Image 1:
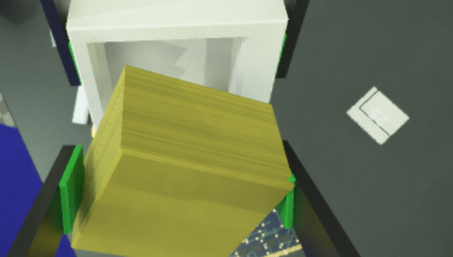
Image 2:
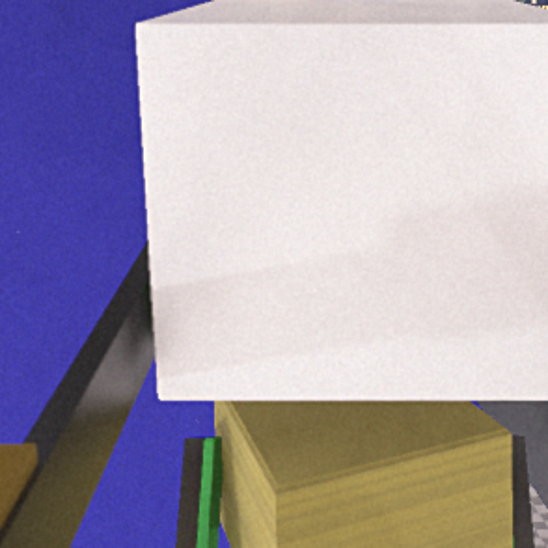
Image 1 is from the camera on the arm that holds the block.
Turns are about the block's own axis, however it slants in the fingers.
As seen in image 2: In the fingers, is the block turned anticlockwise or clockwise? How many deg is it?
anticlockwise, 22 degrees
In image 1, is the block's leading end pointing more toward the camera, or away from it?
away
